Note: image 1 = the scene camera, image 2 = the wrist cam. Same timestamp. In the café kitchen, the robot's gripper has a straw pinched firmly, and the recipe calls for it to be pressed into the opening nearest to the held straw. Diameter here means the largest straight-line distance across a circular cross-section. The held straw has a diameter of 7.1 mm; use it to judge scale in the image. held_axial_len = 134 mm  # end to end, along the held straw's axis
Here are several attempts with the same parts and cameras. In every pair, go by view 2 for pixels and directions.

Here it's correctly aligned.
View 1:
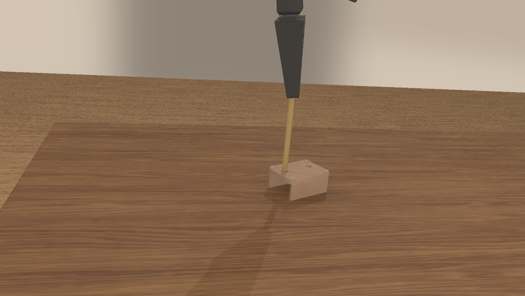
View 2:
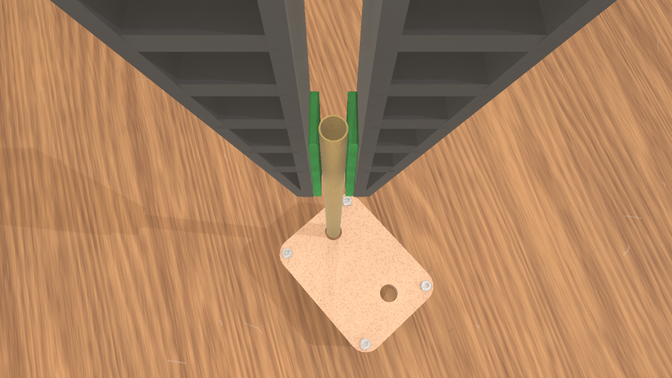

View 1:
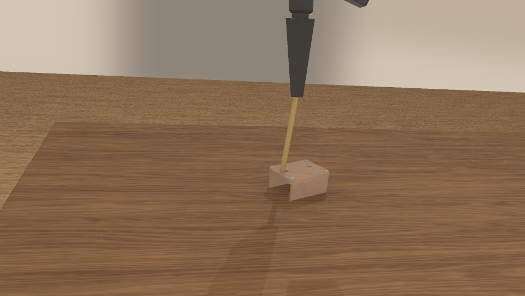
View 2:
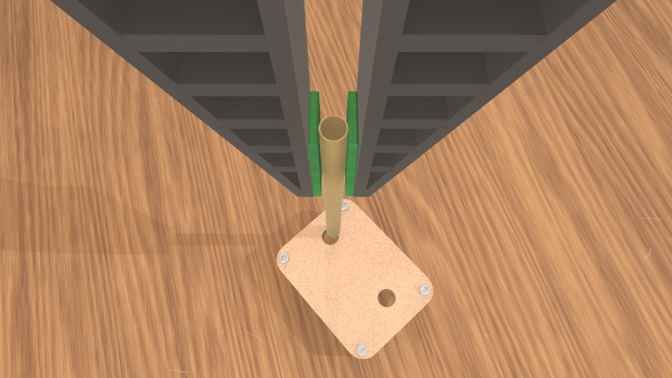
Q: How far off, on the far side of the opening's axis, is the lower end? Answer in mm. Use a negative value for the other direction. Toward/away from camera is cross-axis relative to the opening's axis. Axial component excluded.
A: 2
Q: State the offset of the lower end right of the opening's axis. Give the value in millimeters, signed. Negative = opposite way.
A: 3

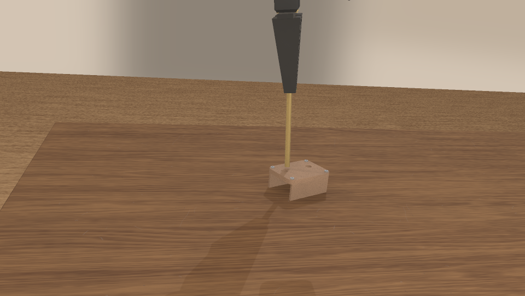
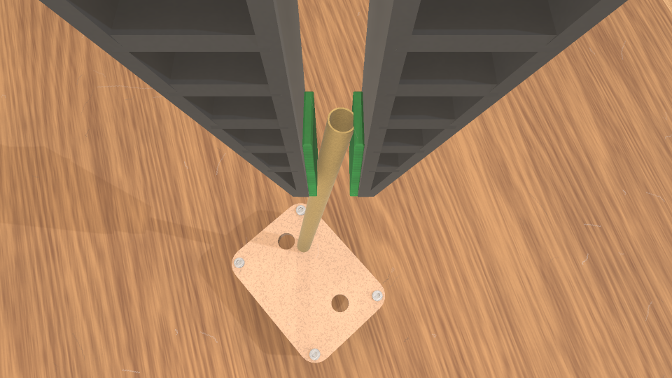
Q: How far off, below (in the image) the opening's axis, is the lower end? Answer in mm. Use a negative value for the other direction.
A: 3
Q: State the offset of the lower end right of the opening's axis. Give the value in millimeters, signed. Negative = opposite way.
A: 10

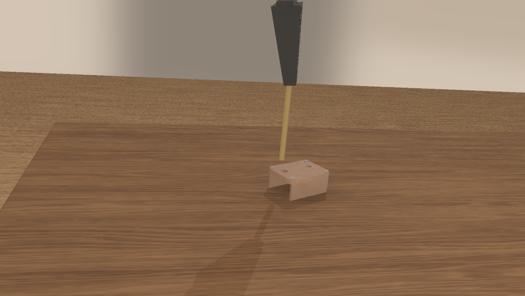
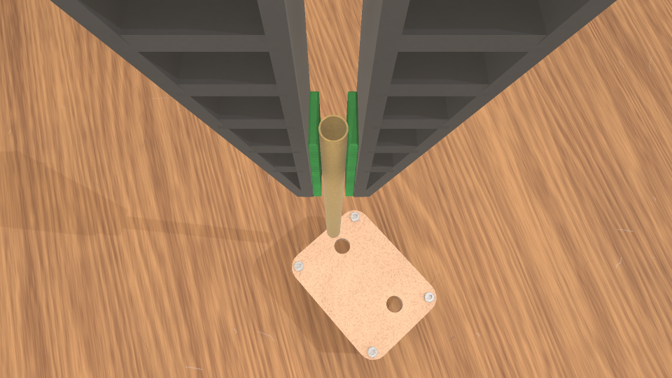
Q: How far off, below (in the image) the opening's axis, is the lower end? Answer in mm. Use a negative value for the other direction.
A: -5
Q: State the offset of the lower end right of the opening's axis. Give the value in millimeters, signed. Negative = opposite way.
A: -5

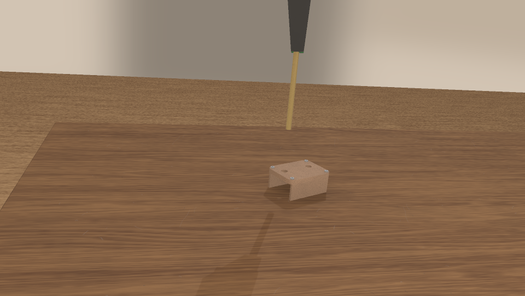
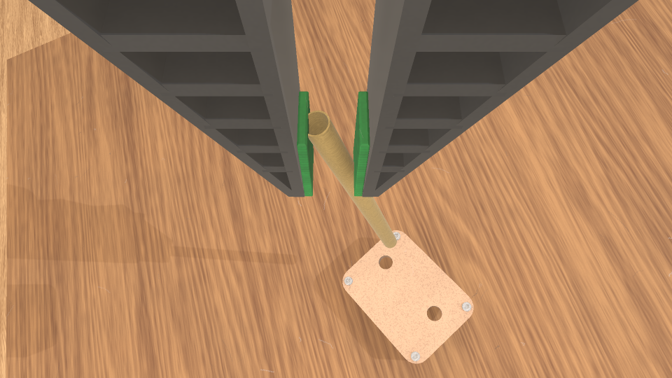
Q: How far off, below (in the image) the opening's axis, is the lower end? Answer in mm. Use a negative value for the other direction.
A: -1
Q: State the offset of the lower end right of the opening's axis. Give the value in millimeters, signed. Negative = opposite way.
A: 8
